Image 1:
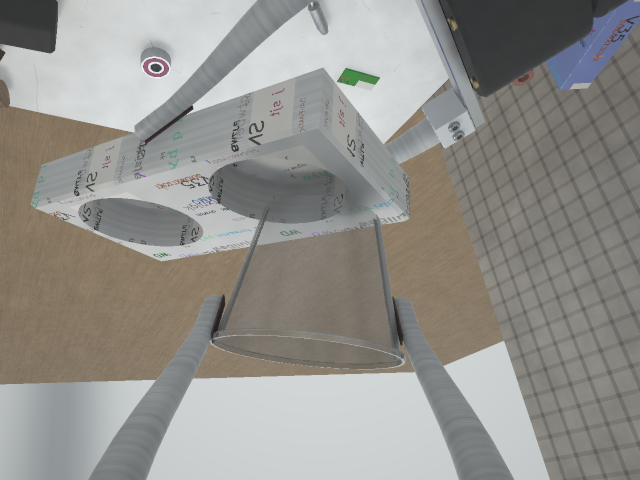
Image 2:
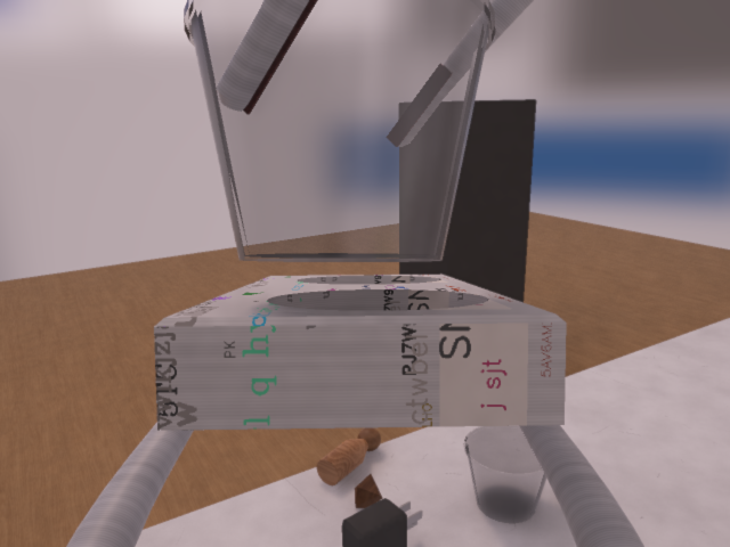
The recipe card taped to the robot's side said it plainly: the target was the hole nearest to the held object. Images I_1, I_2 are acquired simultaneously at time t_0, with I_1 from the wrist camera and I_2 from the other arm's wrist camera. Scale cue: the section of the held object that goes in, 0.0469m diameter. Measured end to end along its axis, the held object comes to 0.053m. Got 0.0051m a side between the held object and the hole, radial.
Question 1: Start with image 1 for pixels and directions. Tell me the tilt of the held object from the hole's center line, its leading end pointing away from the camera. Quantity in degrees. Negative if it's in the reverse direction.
-1
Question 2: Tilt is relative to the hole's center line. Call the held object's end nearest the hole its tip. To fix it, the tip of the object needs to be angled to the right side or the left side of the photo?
It needs to be angled to the left side.
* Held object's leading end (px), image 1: (321, 221)
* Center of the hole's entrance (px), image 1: (279, 195)
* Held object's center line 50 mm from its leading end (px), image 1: (308, 346)
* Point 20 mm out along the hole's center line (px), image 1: (275, 240)
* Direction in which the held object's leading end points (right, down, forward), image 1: [0.10, -0.94, 0.34]
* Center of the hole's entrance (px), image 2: (377, 298)
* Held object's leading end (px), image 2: (341, 260)
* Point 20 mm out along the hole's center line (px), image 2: (376, 221)
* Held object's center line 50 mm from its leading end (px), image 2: (341, 46)
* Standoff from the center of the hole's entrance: 10 mm
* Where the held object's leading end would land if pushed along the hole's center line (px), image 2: (341, 304)
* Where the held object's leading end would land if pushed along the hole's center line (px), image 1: (322, 197)
